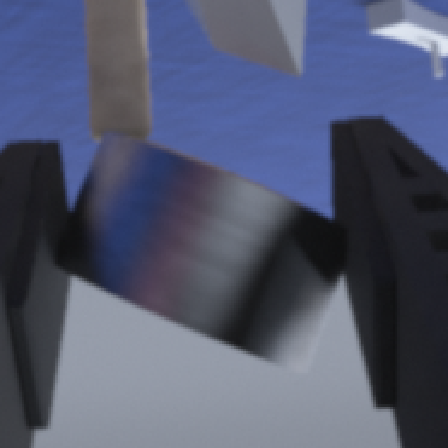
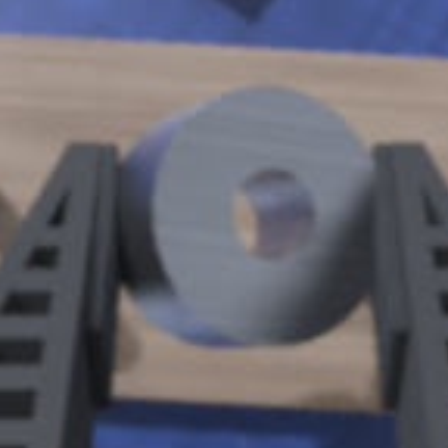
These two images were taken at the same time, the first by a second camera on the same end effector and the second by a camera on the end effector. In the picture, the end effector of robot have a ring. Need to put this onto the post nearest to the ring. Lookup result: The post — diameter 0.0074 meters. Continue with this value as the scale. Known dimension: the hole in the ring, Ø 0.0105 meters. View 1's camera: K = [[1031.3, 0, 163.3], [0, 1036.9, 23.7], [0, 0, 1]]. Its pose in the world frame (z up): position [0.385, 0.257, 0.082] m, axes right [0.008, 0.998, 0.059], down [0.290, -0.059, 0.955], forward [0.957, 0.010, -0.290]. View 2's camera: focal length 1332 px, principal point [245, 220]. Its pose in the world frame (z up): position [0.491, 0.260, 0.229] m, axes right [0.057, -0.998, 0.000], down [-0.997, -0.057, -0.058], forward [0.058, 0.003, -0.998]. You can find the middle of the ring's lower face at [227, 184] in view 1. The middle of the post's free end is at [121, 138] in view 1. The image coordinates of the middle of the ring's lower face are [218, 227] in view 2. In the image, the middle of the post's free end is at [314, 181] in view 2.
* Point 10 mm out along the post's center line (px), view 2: [318, 173]
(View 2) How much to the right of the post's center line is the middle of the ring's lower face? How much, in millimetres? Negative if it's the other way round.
-12.1
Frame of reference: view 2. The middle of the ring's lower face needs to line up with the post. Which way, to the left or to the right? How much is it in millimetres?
Right, 12.1 mm
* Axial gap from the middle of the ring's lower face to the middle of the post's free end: 7.1 mm
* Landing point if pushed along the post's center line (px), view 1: [222, 120]
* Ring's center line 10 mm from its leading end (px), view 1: [193, 270]
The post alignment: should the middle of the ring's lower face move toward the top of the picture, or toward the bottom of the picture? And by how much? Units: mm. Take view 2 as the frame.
Up, 6.3 mm
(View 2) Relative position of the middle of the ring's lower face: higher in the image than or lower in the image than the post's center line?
Lower
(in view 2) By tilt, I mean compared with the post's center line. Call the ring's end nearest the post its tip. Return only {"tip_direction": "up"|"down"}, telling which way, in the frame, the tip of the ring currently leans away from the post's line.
{"tip_direction": "down"}
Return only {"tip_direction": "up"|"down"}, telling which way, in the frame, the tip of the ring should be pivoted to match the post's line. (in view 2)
{"tip_direction": "up"}
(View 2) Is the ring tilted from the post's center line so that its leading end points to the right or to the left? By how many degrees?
Left, 26°
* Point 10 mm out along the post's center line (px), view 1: [125, 224]
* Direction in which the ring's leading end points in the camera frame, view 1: [0.38, -0.90, 0.20]
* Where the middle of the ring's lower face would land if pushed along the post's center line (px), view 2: [219, 230]
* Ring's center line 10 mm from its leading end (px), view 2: [255, 219]
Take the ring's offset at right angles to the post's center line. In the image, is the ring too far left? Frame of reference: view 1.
No
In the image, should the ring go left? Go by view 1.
Yes
